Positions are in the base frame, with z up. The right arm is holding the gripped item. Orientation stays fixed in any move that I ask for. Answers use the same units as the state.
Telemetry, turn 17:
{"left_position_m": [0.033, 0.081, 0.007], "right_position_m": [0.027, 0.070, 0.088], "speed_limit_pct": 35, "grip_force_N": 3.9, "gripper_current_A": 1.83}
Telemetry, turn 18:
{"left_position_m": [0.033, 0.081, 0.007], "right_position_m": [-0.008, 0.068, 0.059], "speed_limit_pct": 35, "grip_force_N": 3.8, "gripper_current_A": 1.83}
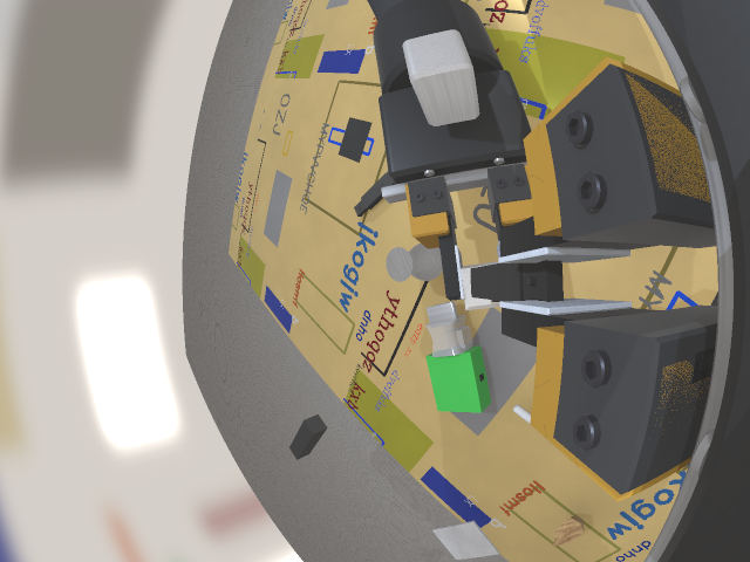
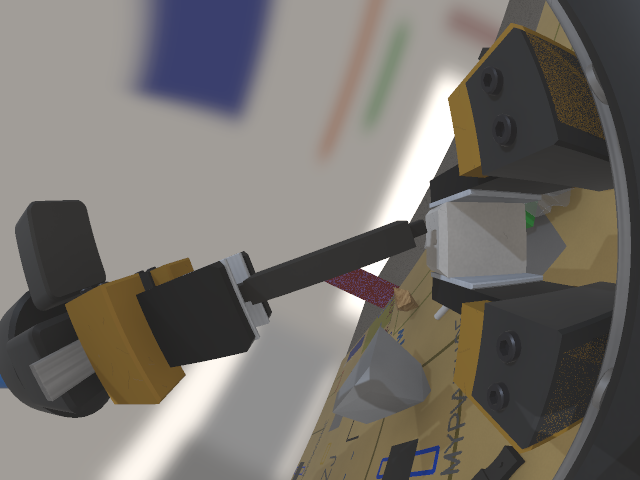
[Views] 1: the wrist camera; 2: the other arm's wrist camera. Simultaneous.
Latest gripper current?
1.83 A
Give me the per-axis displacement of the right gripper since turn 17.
[-0.035, -0.002, -0.029]
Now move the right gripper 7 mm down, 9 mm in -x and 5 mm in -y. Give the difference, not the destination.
[-0.009, -0.005, -0.007]
